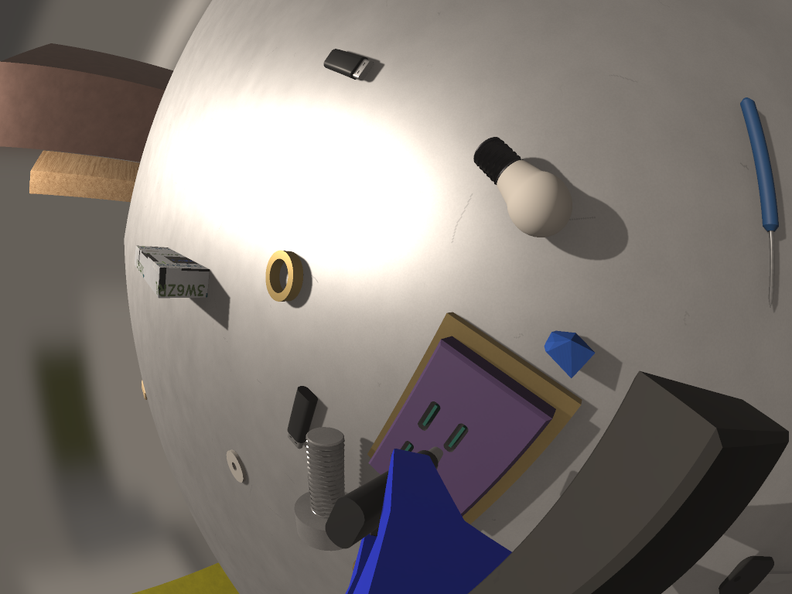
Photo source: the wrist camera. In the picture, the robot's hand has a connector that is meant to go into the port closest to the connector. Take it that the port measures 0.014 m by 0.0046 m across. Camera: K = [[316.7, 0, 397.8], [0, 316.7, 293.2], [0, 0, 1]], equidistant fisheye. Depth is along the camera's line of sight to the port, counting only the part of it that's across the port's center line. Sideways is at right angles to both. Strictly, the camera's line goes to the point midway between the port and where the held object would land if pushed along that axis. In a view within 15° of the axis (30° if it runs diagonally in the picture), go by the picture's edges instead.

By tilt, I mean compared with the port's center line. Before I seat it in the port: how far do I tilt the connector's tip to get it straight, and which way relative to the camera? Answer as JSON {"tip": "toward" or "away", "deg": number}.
{"tip": "toward", "deg": 9}
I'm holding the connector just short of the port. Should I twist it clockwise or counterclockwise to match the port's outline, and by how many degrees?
Clockwise, 9 degrees.
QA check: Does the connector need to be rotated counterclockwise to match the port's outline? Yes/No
No
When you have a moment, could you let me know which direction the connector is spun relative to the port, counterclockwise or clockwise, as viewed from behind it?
Counterclockwise
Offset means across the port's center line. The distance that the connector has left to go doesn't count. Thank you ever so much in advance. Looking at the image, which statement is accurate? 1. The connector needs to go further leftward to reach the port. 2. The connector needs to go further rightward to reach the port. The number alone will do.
1
